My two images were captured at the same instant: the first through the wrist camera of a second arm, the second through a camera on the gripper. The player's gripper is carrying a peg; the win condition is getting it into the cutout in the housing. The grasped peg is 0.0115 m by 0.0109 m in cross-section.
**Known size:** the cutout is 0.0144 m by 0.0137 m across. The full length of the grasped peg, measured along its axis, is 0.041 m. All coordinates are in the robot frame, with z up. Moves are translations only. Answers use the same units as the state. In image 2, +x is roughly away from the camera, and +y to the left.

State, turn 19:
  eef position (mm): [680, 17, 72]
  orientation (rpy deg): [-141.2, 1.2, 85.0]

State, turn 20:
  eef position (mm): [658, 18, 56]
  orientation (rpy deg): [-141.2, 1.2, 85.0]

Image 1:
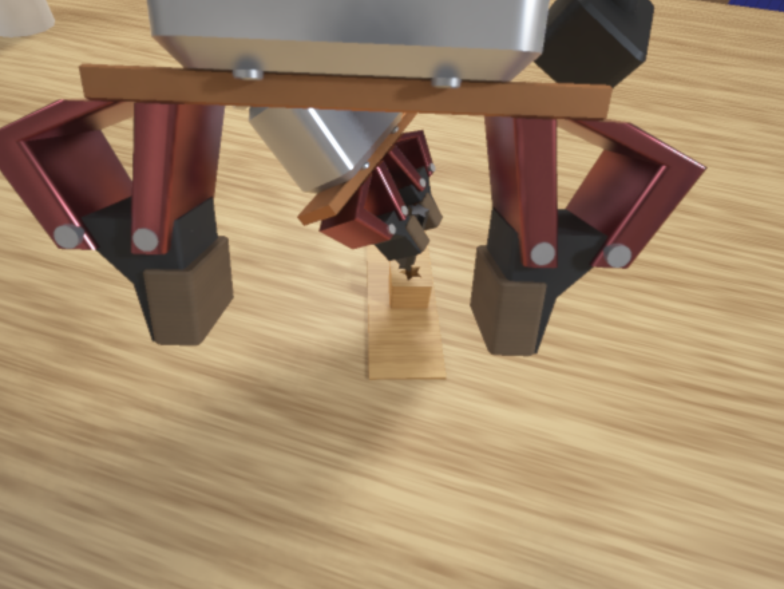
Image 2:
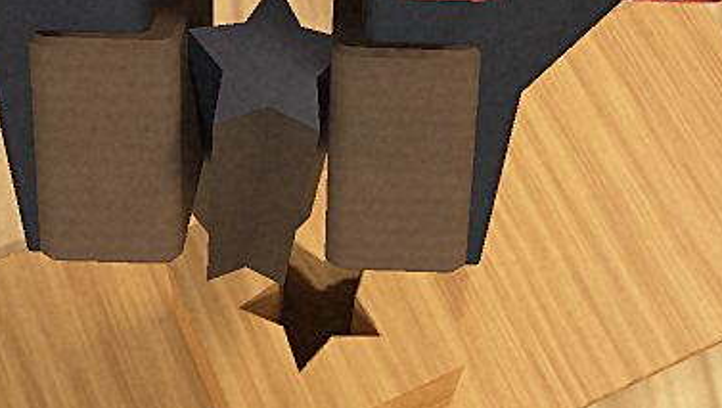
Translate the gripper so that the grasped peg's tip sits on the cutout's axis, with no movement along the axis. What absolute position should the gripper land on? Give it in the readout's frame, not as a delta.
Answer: [655, 12, 56]
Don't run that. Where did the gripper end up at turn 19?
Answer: [680, 17, 72]
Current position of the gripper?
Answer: [658, 18, 56]
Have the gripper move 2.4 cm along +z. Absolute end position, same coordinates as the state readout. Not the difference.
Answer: [658, 18, 80]
